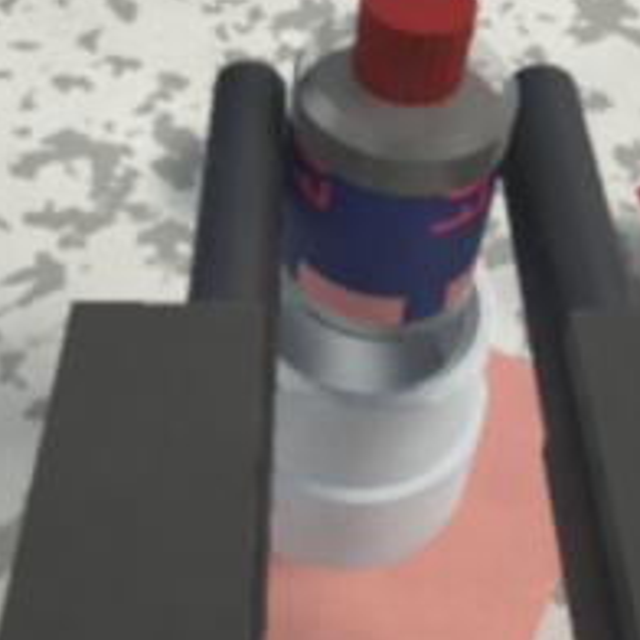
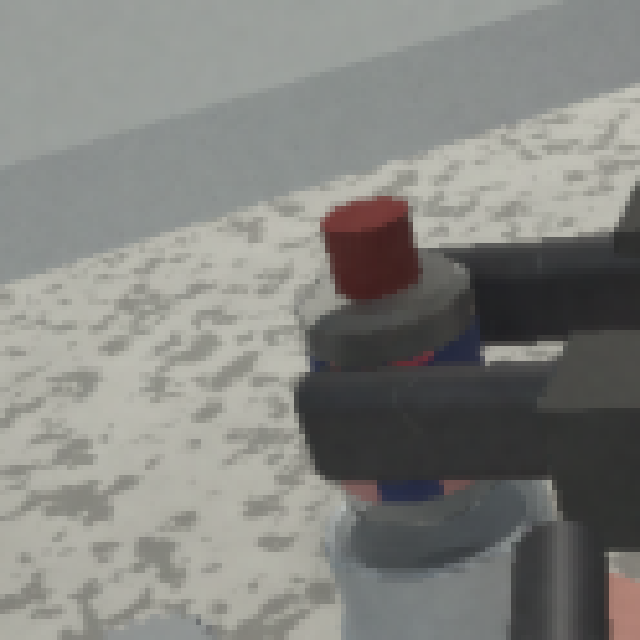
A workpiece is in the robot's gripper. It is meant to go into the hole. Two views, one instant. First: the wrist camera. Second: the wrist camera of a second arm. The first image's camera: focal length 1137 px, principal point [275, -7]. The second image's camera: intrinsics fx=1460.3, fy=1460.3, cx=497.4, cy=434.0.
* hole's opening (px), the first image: [360, 292]
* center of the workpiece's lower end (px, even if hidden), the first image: [373, 266]
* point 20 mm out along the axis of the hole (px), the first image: [375, 200]
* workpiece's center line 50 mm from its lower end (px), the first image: [416, 11]
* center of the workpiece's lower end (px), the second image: [425, 486]
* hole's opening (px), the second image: [435, 511]
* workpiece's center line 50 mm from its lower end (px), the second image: [367, 228]
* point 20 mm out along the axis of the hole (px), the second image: [410, 414]
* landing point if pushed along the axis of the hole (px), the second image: [430, 506]
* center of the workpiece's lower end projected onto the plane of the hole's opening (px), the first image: [370, 285]
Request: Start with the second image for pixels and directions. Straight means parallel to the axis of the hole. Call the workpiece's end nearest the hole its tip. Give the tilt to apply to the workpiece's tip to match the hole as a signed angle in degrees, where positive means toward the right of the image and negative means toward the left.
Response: +1.6°
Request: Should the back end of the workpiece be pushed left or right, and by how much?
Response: Left, 1.6°
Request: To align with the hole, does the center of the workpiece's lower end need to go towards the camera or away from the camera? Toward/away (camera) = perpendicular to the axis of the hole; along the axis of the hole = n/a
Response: towards
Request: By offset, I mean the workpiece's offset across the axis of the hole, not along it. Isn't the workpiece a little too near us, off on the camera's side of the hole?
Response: No
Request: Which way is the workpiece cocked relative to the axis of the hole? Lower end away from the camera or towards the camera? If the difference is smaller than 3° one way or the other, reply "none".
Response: none
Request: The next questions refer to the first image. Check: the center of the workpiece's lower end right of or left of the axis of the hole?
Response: right
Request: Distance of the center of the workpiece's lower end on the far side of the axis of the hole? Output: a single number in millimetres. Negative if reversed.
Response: 1.7
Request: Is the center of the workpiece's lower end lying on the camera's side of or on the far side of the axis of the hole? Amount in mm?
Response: far side, 1.7 mm
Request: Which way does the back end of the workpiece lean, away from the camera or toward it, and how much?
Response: Toward the camera, 2.1 degrees.
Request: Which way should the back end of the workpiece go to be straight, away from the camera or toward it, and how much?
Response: Away from the camera, 2.1 degrees.
